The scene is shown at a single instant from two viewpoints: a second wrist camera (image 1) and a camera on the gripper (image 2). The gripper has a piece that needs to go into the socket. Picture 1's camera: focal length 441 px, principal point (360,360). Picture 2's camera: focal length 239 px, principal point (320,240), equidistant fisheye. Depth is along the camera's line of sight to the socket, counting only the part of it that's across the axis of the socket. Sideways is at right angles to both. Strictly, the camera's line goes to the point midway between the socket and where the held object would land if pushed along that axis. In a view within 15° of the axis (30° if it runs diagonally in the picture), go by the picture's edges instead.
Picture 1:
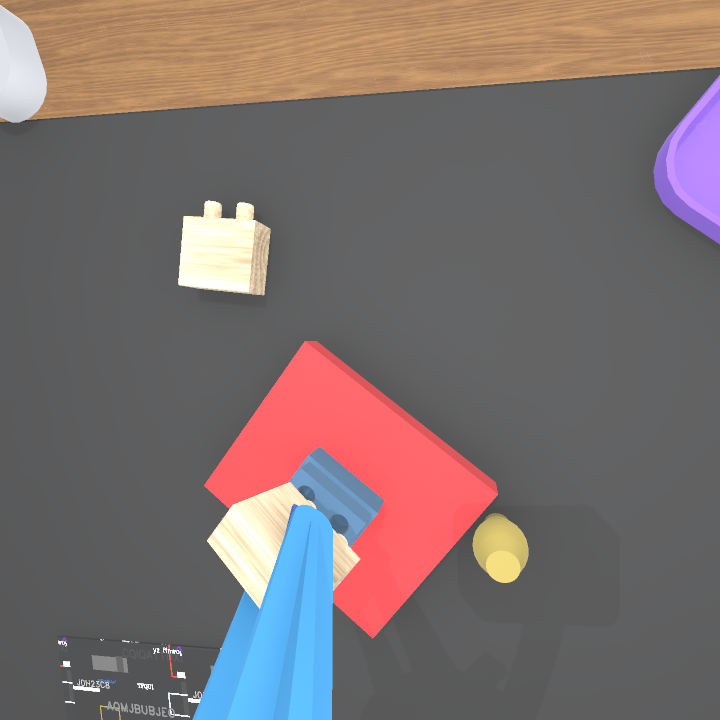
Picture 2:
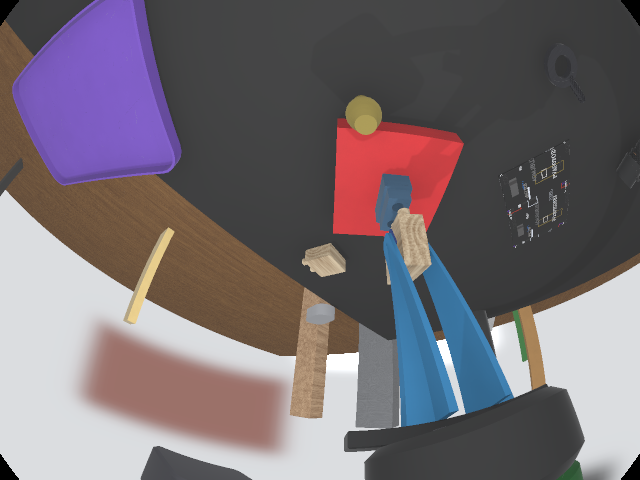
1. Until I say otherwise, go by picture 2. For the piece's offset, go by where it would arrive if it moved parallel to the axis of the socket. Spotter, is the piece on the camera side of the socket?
Yes

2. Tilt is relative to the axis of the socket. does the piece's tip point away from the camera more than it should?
no

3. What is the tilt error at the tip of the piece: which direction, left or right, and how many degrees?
Right, 2°

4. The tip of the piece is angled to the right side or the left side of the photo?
It is angled to the right side.

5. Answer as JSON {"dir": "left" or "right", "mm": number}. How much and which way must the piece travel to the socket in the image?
{"dir": "left", "mm": 3.0}

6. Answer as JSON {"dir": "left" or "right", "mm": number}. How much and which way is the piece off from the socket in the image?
{"dir": "right", "mm": 3.0}
